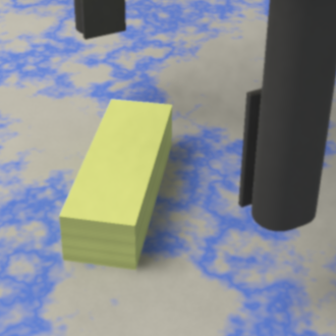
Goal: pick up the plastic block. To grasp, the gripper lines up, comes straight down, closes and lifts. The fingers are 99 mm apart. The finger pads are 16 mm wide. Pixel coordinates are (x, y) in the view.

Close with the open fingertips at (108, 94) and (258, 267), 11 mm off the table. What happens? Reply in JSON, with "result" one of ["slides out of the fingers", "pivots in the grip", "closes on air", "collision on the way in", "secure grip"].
{"result": "secure grip"}
